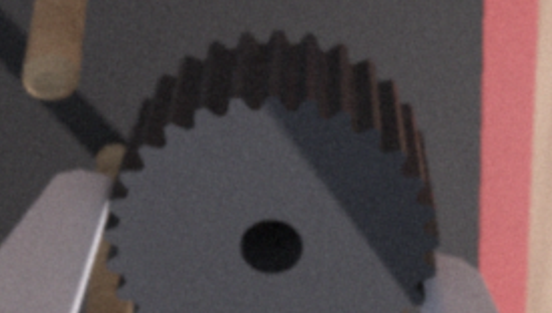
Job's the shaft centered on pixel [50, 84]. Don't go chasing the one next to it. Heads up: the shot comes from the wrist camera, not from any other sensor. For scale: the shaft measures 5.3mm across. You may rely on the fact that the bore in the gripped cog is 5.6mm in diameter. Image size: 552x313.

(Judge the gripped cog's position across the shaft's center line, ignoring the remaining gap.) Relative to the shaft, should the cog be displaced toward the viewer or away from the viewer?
Toward the viewer
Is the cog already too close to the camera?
No
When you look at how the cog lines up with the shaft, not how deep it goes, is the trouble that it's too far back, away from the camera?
Yes
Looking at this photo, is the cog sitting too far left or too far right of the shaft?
It's sitting too far right.
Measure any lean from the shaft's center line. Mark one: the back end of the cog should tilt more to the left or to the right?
right
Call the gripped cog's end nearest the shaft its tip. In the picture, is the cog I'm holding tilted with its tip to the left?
No
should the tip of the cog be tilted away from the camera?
no
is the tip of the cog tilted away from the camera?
yes
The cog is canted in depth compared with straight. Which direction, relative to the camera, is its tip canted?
Away from the camera
